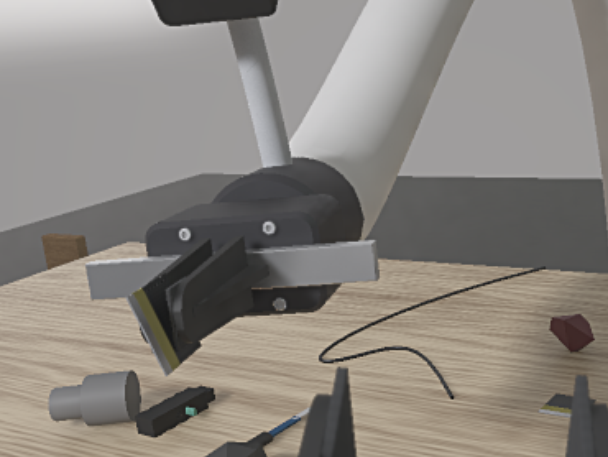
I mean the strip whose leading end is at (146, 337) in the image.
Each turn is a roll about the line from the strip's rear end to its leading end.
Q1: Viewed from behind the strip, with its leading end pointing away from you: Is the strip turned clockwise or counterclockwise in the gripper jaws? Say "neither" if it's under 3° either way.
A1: Clockwise
